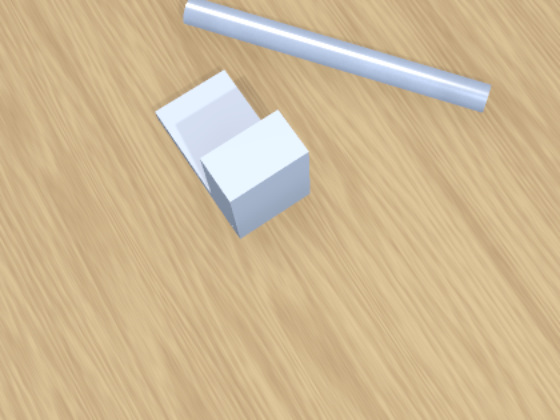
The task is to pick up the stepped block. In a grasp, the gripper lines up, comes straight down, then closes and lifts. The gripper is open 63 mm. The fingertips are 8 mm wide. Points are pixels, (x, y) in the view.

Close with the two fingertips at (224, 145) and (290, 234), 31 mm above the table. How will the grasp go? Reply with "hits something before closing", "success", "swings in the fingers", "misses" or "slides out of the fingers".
success
